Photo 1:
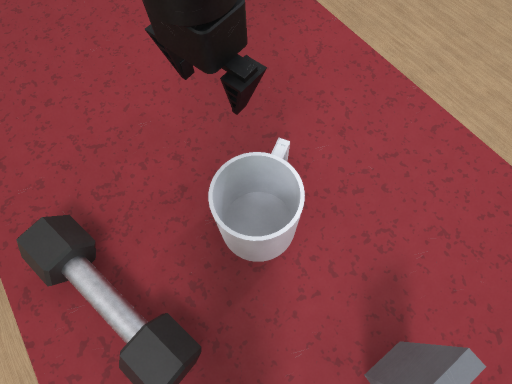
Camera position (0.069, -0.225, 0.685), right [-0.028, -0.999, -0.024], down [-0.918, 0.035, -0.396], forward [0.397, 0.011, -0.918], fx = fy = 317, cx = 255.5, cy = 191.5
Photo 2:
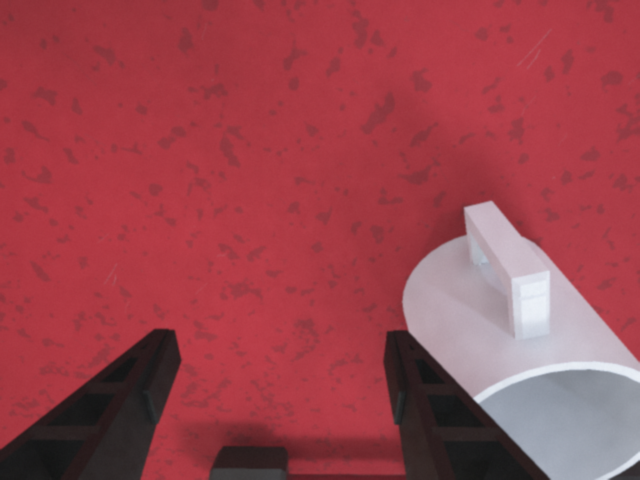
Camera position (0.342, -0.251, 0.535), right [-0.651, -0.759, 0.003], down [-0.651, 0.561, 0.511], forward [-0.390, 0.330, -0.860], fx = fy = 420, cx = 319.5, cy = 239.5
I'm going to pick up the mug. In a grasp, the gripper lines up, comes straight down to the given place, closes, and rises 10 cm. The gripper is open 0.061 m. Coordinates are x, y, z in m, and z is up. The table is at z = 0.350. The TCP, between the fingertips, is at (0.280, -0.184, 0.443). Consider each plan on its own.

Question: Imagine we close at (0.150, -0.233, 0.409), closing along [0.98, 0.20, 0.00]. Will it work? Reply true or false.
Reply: true

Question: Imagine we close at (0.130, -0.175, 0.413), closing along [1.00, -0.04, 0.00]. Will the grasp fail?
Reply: Yes.

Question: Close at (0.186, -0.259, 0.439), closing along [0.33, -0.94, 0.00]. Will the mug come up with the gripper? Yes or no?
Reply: No

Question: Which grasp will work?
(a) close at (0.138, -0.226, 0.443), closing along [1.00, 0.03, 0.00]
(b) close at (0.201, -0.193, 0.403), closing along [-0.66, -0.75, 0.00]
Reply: (b)

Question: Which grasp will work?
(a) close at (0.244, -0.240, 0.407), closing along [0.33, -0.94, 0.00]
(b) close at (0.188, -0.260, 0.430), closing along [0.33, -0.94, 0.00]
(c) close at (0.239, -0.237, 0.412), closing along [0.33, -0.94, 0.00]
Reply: (b)

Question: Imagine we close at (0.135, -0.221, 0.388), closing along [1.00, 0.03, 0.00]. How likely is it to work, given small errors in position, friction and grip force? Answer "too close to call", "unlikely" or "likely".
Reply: likely

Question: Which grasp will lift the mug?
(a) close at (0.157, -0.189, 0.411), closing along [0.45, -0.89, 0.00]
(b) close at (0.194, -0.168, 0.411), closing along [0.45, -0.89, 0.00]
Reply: (a)

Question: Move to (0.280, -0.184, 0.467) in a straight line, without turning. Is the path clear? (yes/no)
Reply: yes
